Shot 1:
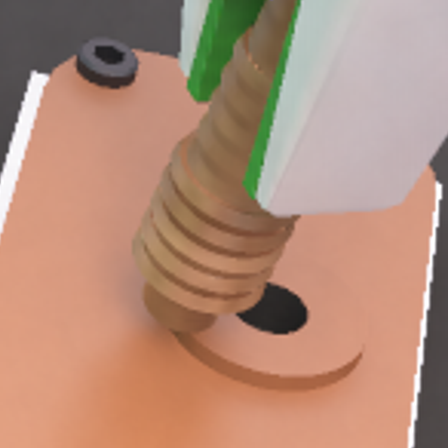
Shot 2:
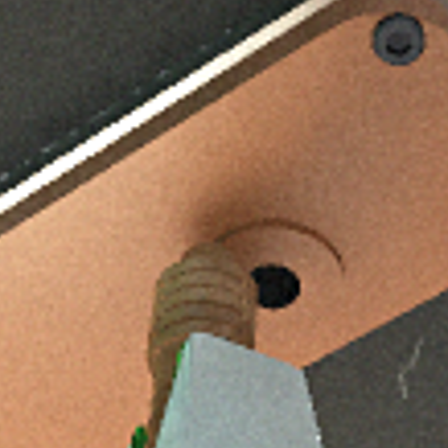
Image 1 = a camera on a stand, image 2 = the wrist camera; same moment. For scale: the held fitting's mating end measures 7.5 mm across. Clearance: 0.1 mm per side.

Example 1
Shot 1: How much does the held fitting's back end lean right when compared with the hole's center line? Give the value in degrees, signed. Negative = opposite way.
7
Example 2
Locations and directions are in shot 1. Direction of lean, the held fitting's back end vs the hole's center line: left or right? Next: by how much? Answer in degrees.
7° right
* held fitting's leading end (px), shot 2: [208, 262]
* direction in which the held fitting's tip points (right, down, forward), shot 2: [-0.06, -0.59, 0.81]
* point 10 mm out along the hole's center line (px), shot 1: [294, 227]
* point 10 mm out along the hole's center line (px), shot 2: [268, 337]
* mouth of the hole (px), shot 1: [269, 307]
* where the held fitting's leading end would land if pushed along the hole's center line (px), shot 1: [177, 310]
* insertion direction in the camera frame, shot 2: [-0.03, -0.49, 0.87]
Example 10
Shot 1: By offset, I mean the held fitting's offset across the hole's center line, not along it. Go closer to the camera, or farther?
Farther.
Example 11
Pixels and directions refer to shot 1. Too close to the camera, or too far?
Too close.
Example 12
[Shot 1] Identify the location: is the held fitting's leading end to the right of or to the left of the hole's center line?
left
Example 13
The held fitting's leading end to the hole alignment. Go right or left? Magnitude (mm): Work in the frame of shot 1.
8 mm right
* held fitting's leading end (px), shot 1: [179, 305]
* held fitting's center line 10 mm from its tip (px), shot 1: [214, 230]
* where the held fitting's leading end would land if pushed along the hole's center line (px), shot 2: [209, 259]
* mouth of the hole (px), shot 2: [272, 287]
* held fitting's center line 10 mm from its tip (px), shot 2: [204, 319]
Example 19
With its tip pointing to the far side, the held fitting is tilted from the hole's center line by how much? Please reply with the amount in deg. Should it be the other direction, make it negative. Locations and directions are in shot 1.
2
